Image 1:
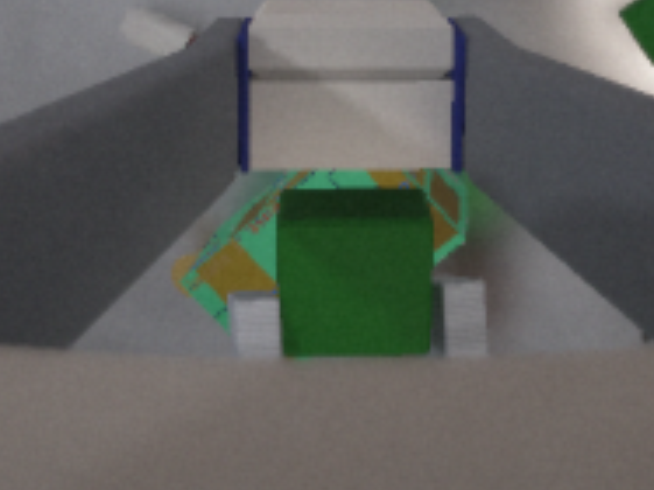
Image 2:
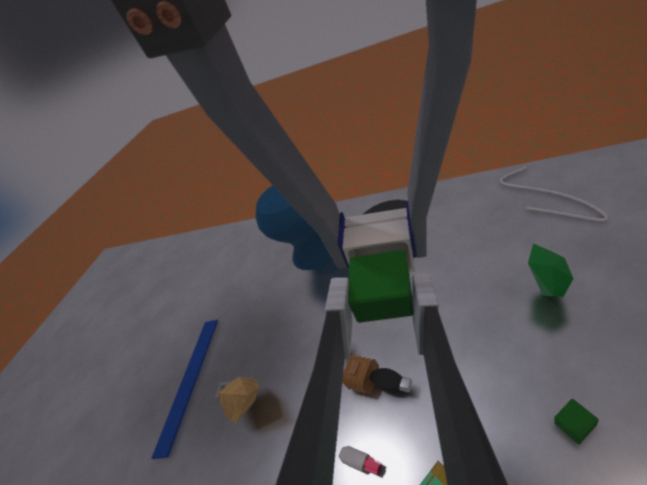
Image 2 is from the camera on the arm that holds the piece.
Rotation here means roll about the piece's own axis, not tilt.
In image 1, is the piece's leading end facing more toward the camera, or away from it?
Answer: toward

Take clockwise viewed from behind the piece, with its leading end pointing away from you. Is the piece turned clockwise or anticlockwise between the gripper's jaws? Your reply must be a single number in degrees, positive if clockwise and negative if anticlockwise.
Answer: -9

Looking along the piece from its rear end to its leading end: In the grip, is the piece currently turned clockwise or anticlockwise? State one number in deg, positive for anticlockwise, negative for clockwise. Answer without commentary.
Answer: +9
